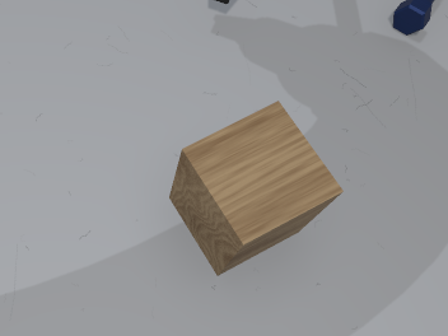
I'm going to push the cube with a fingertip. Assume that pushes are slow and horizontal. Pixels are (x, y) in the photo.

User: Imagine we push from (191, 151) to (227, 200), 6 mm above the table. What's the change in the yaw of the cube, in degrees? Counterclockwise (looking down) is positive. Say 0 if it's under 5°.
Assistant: 0
